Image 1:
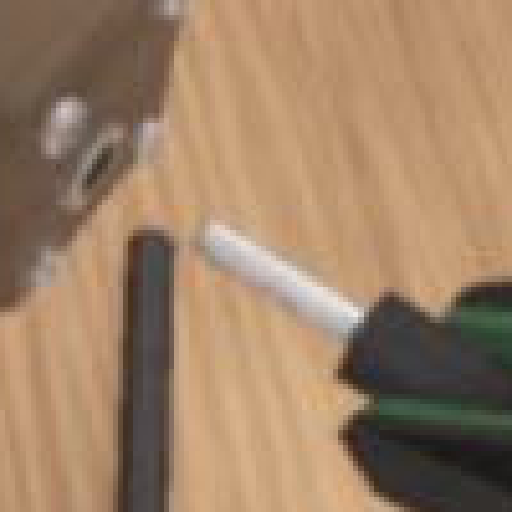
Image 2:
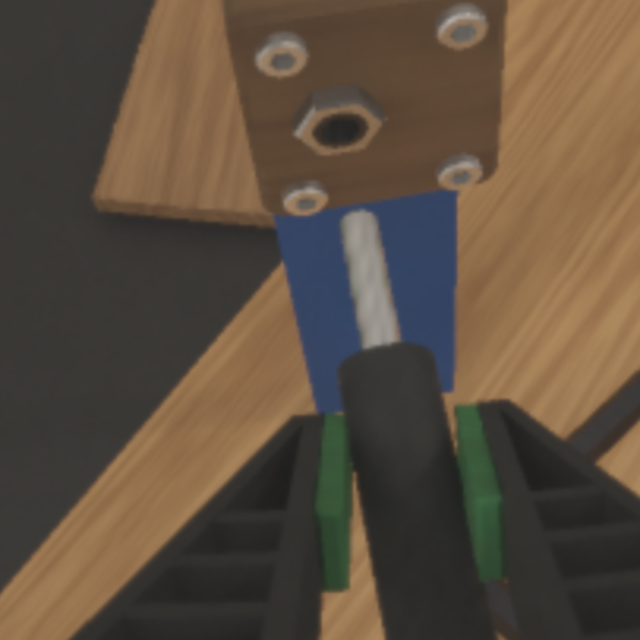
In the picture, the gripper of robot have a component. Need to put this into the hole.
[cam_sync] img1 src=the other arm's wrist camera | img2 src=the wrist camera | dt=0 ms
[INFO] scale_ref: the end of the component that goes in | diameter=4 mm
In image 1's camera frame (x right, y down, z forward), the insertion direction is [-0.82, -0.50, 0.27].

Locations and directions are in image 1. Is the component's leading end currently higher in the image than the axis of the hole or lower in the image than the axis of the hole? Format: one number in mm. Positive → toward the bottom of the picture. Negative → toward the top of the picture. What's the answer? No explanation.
0.0
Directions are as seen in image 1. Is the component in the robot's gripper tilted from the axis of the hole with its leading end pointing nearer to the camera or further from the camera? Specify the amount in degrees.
0°
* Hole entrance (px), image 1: [97, 169]
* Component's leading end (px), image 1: [199, 232]
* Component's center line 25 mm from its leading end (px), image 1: [426, 373]
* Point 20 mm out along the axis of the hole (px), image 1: [271, 277]
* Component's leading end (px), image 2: [357, 217]
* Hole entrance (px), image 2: [340, 130]
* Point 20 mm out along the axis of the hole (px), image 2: [369, 282]
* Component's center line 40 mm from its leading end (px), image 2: [428, 576]
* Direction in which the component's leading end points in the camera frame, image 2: [-0.19, -0.74, 0.65]
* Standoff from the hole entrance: 11.9 mm
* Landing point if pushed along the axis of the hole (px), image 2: [340, 130]
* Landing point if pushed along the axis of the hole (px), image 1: [97, 169]
